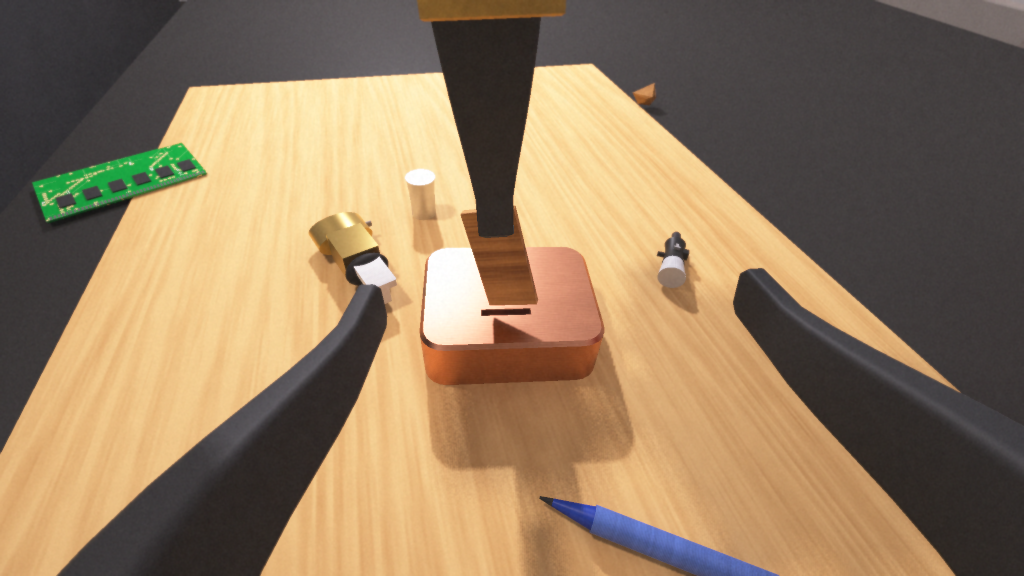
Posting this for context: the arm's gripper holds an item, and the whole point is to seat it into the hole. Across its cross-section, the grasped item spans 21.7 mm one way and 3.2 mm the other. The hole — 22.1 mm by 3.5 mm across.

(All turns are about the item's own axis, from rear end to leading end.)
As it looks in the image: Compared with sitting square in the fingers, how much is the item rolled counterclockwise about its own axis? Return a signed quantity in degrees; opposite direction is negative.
-16
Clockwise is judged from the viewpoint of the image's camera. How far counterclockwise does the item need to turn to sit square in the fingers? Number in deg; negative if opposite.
16
